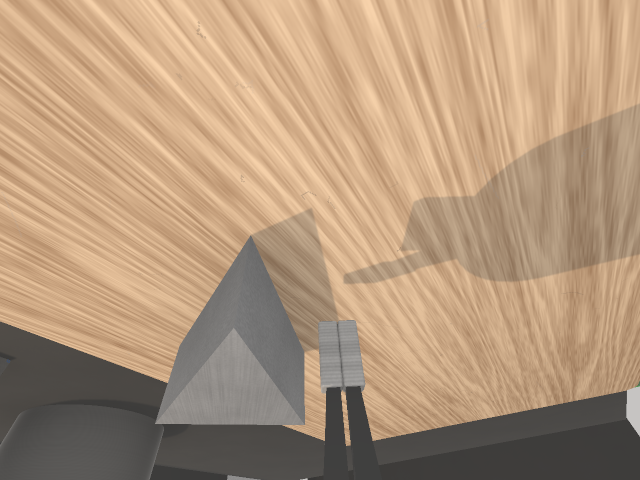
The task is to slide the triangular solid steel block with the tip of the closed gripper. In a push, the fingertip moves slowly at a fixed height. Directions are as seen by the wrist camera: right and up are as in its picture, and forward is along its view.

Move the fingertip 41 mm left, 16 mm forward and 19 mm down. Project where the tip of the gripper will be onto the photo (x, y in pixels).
(249, 355)

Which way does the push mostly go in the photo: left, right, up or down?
left

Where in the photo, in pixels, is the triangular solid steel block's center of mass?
(240, 357)

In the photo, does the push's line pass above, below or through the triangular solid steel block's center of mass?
Through it

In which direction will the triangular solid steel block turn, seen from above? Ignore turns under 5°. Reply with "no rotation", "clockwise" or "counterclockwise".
no rotation

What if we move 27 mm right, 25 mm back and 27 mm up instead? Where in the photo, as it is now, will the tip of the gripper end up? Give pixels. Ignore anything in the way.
(422, 265)

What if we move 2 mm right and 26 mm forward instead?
(338, 310)

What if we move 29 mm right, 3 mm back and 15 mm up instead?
(406, 290)
